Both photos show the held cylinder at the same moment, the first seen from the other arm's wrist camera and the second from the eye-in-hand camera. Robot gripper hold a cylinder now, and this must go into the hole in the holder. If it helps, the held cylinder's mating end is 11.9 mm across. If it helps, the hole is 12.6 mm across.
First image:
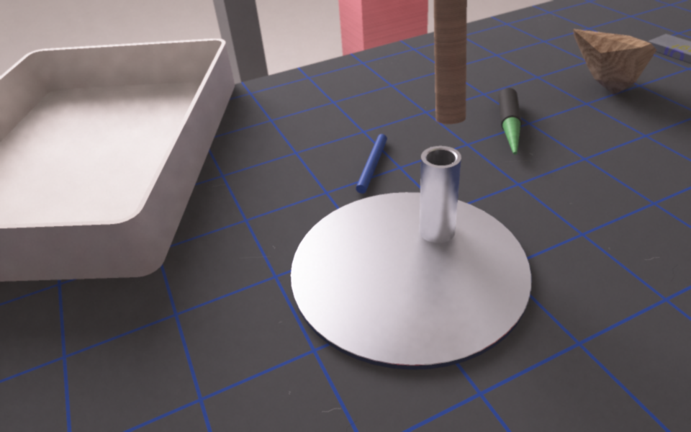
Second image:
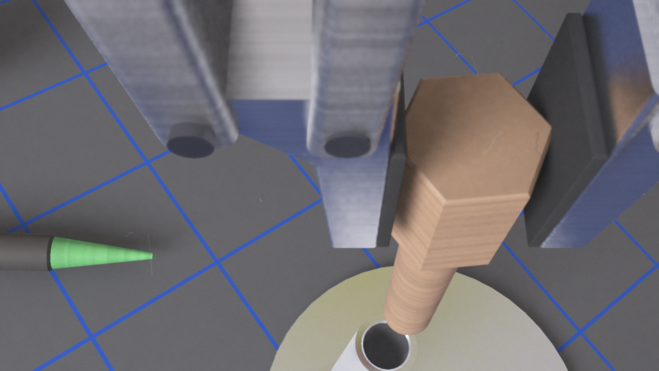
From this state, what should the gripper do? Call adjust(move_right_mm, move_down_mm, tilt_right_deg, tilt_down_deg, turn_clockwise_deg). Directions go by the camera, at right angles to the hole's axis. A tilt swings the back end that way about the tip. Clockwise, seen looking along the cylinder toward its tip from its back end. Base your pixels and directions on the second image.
adjust(-0.9, 3.1, 10, -4, 0)
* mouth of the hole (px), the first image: (441, 156)
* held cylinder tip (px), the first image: (450, 118)
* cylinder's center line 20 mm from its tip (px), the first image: (450, 69)
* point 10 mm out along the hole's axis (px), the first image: (442, 136)
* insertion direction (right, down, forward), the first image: [0.07, 0.77, 0.64]
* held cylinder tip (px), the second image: (407, 311)
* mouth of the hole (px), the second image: (386, 345)
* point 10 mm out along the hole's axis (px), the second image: (395, 334)
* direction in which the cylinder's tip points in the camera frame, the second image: [0.00, 0.43, 0.90]
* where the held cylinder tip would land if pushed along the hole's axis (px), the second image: (389, 334)
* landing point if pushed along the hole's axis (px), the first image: (448, 158)

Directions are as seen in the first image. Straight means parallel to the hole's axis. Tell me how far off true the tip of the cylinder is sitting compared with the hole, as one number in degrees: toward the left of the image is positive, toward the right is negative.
-3.6°

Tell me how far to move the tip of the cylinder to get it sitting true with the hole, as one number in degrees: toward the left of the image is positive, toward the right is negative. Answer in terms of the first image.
3.6°

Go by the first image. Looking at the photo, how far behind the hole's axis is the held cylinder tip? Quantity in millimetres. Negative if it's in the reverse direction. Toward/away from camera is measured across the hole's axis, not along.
-1.0

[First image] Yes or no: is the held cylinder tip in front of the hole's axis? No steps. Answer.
yes
